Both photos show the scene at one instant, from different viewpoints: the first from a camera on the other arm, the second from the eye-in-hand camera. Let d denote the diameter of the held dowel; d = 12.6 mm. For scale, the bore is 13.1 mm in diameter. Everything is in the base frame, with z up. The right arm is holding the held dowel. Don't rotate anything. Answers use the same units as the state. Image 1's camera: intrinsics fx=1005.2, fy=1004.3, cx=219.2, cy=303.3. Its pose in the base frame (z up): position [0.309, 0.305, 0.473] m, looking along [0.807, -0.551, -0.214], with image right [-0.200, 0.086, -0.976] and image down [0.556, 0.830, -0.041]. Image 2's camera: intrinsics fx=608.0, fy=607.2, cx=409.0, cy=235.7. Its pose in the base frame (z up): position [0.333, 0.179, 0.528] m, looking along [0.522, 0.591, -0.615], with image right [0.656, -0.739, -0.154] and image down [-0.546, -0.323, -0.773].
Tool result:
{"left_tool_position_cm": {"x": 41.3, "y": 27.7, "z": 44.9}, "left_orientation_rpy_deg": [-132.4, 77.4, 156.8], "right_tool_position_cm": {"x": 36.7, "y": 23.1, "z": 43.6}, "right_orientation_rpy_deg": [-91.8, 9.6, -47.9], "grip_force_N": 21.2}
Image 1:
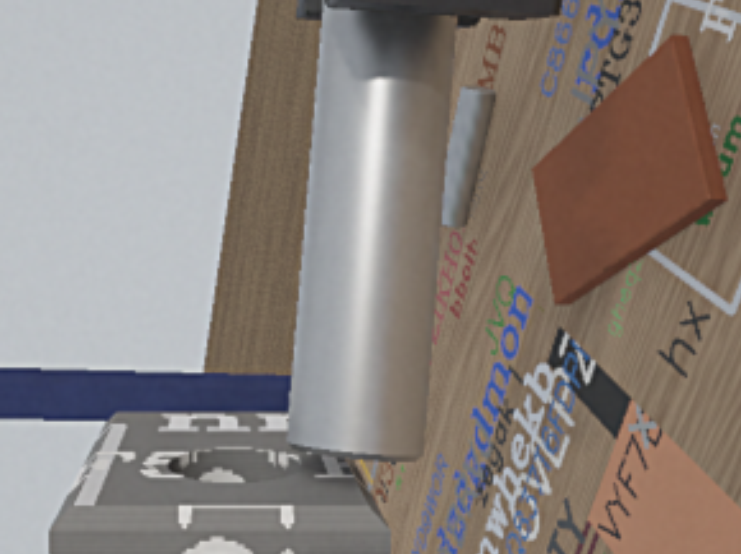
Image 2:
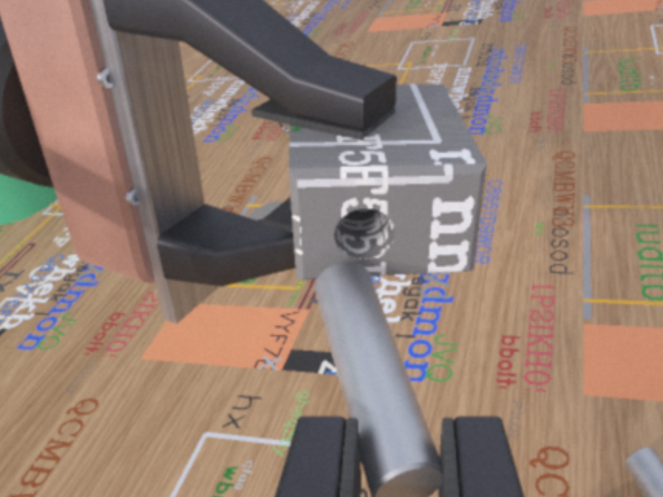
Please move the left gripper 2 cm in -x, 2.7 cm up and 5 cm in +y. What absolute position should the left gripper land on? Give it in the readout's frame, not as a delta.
{"x": 39.3, "y": 32.7, "z": 47.6}
